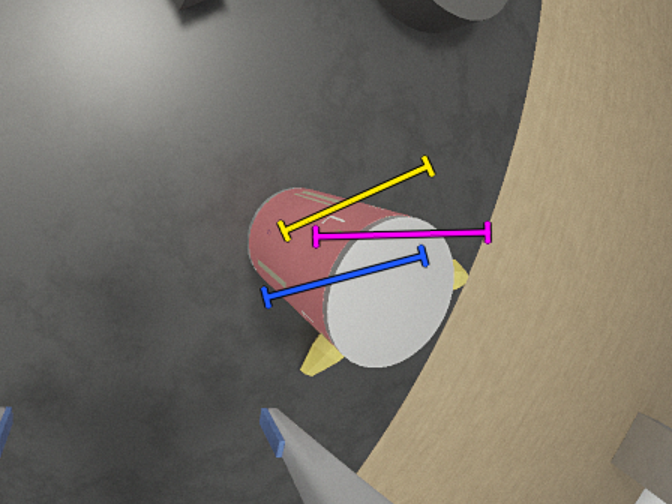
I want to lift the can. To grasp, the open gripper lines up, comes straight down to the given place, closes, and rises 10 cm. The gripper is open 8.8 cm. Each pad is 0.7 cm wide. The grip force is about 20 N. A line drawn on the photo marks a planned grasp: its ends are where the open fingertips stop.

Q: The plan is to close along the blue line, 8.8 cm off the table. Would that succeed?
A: Yes.
